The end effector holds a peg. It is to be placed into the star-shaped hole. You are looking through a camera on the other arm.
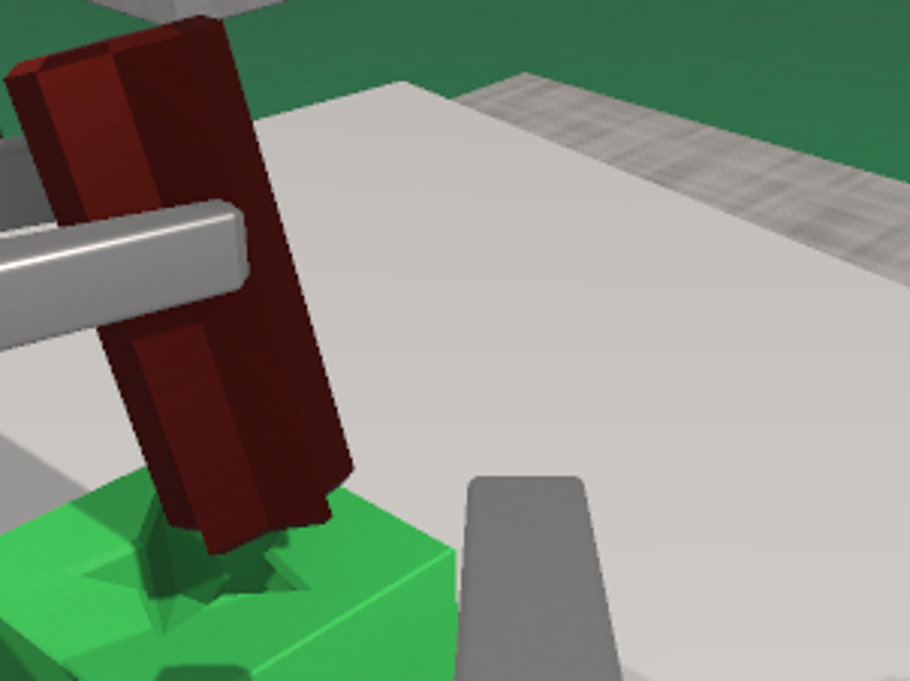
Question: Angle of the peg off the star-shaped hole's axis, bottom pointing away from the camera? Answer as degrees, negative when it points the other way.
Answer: -14

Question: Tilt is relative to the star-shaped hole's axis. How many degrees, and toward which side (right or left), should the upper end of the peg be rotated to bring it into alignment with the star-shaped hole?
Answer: 10° to the right

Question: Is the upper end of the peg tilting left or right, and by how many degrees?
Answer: Left, 10 degrees
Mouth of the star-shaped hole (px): (197, 556)

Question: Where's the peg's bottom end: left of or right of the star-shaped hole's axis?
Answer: Right

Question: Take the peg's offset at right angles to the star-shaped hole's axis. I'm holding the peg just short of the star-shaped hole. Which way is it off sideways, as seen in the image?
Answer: Right.
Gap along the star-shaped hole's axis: 3.8 mm

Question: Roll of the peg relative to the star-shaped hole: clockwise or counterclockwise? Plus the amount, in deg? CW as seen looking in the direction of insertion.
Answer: Clockwise, 15 degrees

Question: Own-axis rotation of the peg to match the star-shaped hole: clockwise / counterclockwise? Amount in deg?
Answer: Counterclockwise, 15 degrees
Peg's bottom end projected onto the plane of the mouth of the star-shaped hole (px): (270, 540)
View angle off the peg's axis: 70 degrees
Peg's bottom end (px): (267, 516)
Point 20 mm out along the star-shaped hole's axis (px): (173, 420)
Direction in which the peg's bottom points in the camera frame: [0.22, 0.86, 0.47]

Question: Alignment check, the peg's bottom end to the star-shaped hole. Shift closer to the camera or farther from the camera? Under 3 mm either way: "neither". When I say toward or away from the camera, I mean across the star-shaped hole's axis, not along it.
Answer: neither
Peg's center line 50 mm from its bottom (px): (133, 112)
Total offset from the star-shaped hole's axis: 9.7 mm
